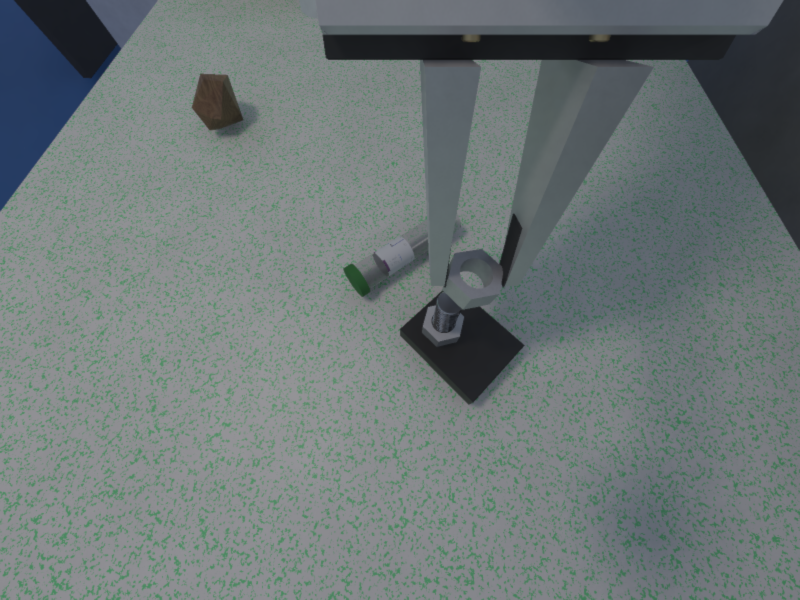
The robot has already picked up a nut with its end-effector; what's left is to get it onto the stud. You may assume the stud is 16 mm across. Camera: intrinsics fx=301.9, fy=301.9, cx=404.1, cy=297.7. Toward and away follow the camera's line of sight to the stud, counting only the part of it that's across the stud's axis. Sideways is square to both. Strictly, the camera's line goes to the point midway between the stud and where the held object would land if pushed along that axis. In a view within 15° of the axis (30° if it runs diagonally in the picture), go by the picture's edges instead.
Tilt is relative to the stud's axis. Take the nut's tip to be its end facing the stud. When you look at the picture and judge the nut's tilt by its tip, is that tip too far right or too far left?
The tip is too far left.

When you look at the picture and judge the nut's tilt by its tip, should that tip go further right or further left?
The tip should go further right.

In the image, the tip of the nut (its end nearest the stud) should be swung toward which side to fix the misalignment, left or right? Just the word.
right

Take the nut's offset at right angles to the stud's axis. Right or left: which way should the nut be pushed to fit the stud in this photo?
It should be pushed to the left.

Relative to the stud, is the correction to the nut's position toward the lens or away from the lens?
Toward the lens
